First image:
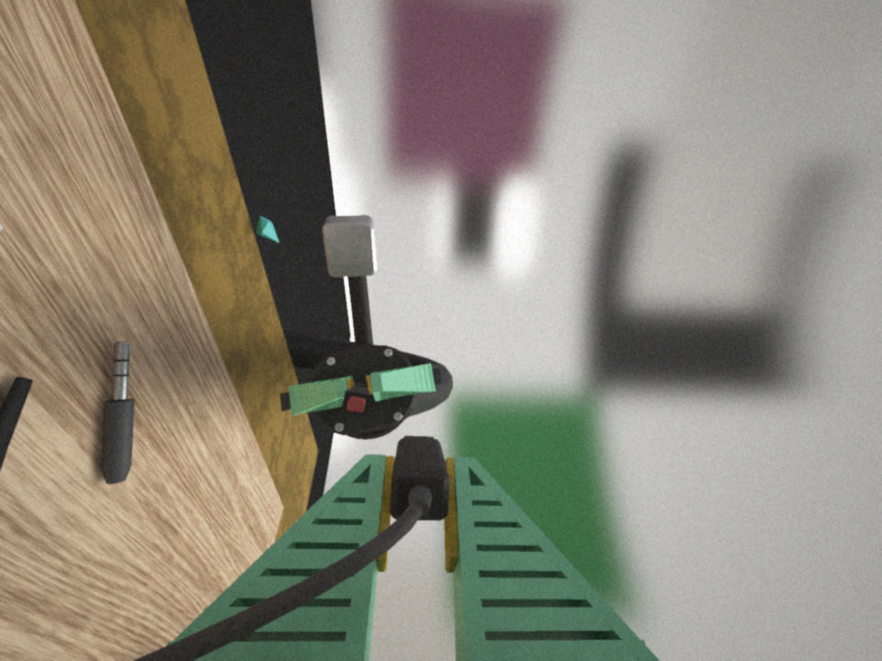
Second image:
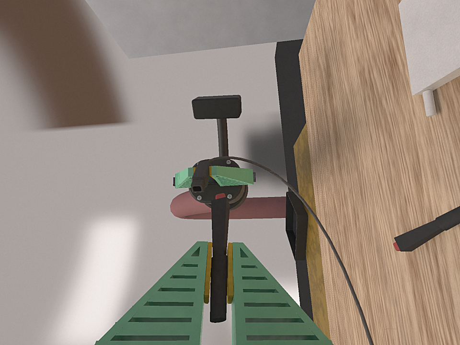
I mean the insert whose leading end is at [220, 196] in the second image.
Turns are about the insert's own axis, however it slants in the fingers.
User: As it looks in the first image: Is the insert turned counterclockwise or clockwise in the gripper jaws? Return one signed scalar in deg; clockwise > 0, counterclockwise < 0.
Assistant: 20
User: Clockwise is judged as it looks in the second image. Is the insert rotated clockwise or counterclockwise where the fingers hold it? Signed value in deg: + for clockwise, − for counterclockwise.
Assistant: -20
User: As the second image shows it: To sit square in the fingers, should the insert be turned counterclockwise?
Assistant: No
